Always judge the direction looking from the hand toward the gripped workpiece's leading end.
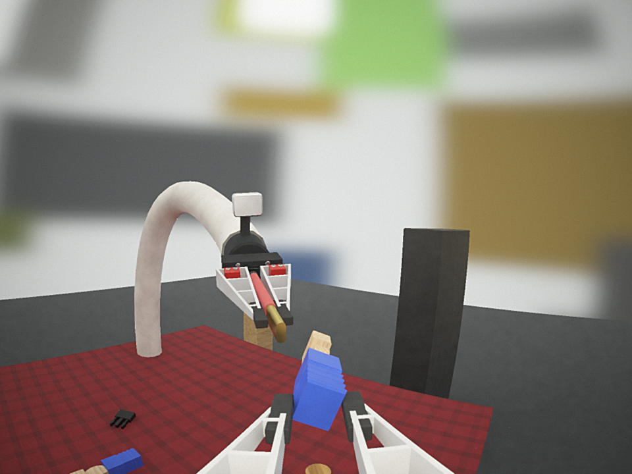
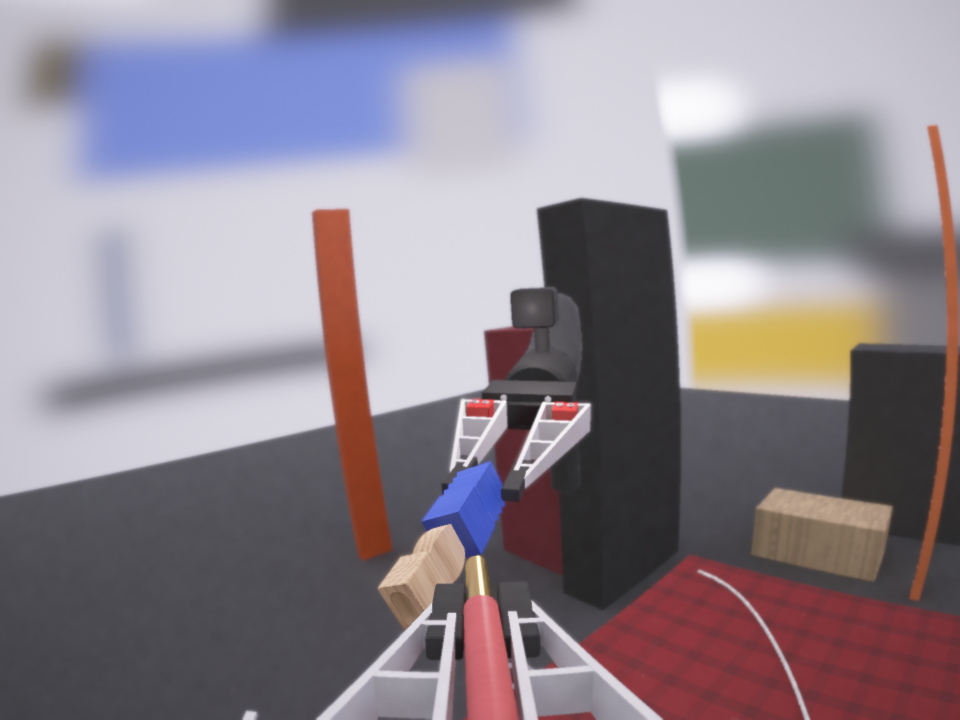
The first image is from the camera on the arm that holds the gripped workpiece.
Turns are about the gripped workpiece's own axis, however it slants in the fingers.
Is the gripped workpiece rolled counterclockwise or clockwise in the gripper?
clockwise

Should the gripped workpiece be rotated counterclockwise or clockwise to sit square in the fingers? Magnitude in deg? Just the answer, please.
counterclockwise, 23 degrees

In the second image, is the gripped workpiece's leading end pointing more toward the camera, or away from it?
toward
